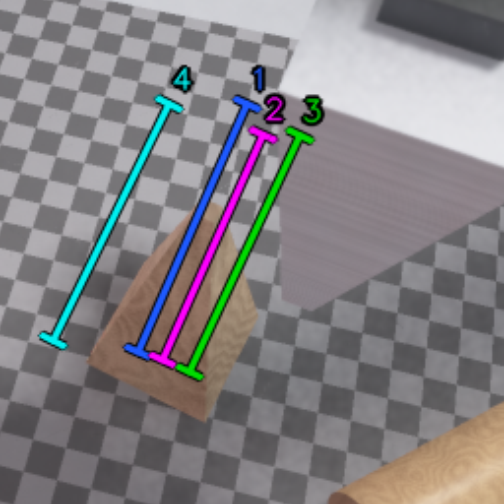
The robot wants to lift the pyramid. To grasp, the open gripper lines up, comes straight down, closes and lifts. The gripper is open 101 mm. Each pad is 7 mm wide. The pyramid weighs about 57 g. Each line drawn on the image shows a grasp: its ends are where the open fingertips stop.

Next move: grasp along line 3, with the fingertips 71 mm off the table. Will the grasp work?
No
